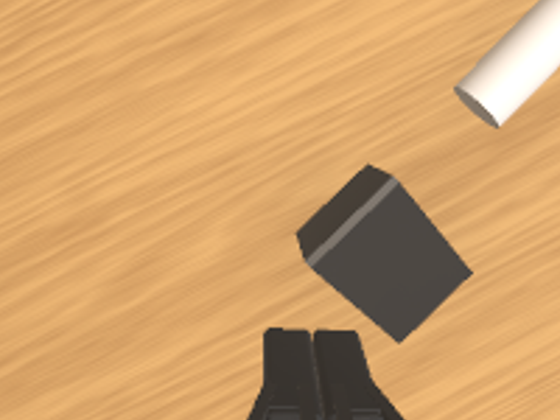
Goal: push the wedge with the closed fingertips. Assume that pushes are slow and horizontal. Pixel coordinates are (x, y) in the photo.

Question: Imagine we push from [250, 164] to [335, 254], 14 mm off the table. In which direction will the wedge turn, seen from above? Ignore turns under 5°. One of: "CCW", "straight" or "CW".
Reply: CCW
